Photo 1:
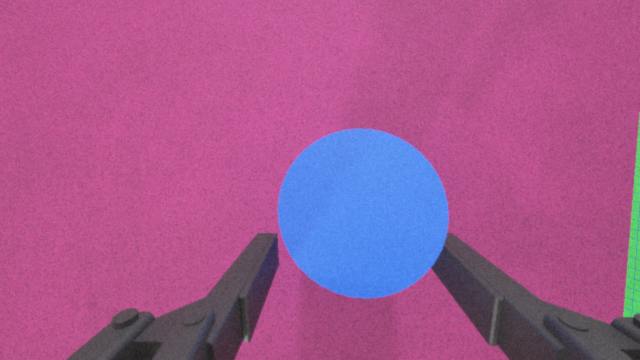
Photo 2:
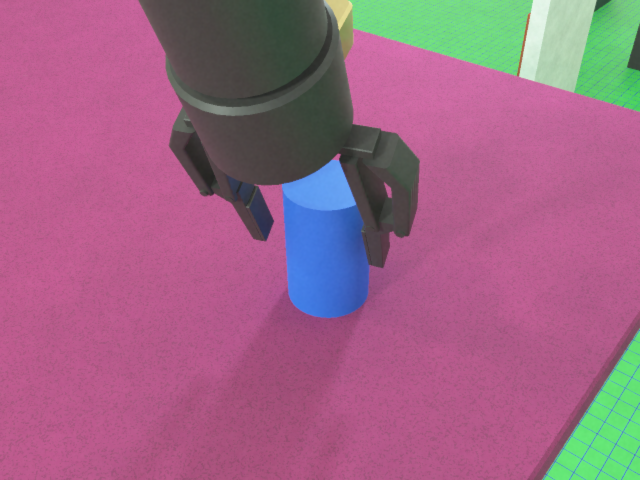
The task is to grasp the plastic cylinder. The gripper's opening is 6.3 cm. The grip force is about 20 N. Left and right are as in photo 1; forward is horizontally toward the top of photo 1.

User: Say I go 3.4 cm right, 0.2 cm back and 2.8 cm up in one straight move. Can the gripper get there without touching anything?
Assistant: No.
